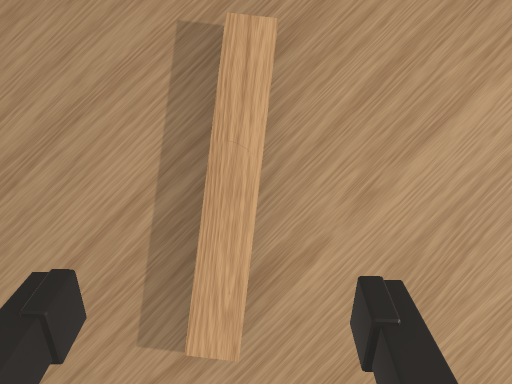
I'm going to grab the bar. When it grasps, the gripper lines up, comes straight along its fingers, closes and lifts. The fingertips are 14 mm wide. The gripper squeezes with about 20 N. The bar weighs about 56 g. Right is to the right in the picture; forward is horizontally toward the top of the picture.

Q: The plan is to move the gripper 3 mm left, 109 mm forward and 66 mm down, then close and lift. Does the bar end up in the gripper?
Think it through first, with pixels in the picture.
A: Open fingertips: (144, 14) and (307, 17)
Their height above the table: 62 mm
Way in: clear.
Between the pads: nothing. They close 48 mm short of it.
Answer: No
